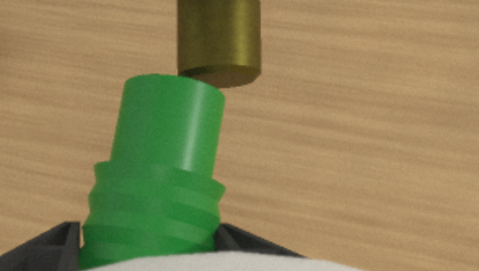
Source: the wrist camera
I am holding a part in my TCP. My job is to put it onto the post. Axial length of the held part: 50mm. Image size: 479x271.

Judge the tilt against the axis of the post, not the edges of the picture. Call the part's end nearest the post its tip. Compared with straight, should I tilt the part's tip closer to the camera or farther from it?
Closer to the camera.
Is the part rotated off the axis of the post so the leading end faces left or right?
Right
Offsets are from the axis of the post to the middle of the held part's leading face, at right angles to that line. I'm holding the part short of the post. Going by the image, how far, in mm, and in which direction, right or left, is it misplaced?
10 mm, left
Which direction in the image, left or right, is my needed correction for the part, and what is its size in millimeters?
Right, 10 mm
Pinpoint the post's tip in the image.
[219, 81]
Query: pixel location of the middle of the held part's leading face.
[174, 91]
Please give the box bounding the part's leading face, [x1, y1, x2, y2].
[124, 73, 225, 108]
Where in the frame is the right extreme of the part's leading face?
[225, 98]
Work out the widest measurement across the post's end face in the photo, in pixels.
72 px
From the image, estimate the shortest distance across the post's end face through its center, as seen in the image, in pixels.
16 px
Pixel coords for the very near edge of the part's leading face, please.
[173, 74]
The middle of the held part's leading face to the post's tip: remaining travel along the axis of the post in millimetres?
2 mm
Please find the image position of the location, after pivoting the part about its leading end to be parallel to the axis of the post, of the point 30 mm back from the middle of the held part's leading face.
[175, 228]
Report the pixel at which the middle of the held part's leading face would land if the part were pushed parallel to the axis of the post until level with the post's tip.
[174, 81]
